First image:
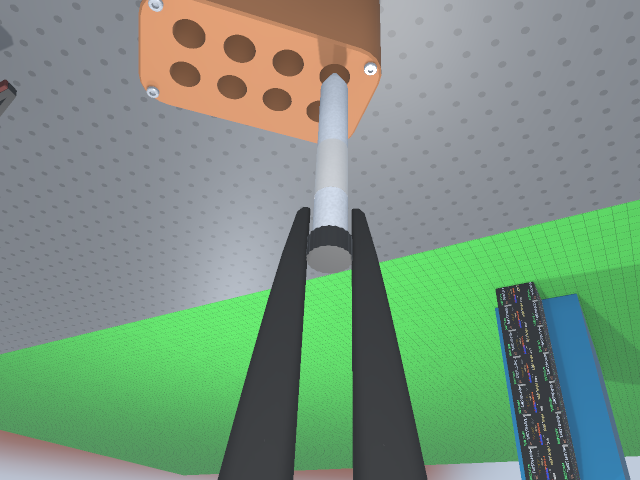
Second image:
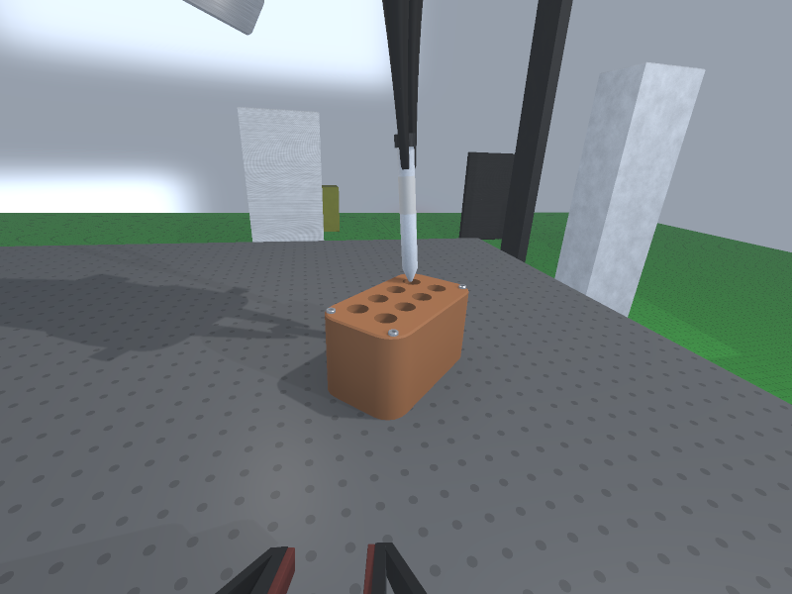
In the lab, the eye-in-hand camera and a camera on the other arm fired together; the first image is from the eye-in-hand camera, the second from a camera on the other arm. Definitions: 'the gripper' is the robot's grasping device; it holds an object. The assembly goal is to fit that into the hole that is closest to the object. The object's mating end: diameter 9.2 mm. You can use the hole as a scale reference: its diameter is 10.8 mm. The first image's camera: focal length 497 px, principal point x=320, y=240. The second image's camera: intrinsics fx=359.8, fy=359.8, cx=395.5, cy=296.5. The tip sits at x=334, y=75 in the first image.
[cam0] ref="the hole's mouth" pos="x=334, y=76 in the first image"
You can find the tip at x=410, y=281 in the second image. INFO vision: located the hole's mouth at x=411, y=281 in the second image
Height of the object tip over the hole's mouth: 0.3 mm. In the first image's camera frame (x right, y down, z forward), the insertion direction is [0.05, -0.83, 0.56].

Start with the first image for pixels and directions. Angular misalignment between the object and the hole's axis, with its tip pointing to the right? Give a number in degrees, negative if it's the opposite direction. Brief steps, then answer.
Tip at x=334, y=75
50 mm back along its center line: x=331, y=174
If it were straight, that would be at x=328, y=185
The difference has a component of 3.0 px to the right
At about 3.46 px/mm, that's 3.0 / 3.46 = 0.9 mm
Its rear end leans asin(0.9 / 50) = 1° that way, so its tip points to the left
=> -1
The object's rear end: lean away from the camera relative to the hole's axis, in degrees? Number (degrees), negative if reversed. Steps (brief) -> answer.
If it were straight, the object would be seen about 38° from end-on
It's seen about 32° from end-on
Its rear end leans 38 - 32 = 6° nearer to the camera, so its tip points further from the camera
=> -6
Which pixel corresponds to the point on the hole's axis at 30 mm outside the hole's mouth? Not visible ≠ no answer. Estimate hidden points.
x=331, y=138
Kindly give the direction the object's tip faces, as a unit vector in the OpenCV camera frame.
[0.04, -0.77, 0.64]
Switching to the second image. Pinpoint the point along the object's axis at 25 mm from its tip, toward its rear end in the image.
x=408, y=239
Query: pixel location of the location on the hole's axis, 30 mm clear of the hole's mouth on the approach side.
x=414, y=232
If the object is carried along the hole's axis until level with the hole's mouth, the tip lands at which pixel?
x=410, y=281
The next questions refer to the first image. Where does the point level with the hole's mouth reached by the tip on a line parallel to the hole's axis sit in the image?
x=334, y=75
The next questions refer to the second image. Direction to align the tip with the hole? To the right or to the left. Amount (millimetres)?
0.7 mm right
